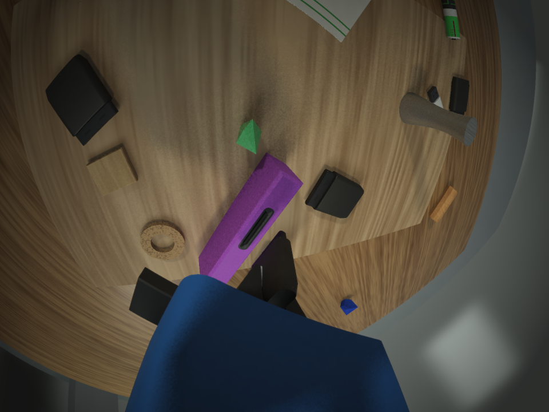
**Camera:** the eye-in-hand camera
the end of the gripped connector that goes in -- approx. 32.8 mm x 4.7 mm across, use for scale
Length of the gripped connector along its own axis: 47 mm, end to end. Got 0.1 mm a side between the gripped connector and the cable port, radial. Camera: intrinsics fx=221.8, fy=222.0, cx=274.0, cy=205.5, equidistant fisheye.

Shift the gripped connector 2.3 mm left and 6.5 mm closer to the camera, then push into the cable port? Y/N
No. Tilt the gripped connector's back end 12 degrees right and 15 degrees farther from the camera, pivoting on its leading end. Then make that move, and push it straight in.

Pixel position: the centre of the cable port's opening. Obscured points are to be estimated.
(255, 230)

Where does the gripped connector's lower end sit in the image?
(267, 251)

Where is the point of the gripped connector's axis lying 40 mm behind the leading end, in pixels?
(268, 300)

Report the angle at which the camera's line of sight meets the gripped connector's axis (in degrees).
35 degrees

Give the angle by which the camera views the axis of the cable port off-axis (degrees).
41 degrees

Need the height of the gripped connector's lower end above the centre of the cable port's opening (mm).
14.6 mm

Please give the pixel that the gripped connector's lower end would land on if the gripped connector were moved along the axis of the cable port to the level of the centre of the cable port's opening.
(261, 235)

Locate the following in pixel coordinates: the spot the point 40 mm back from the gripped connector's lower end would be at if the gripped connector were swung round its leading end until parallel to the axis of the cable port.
(291, 306)

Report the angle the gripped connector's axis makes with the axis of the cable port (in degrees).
19 degrees
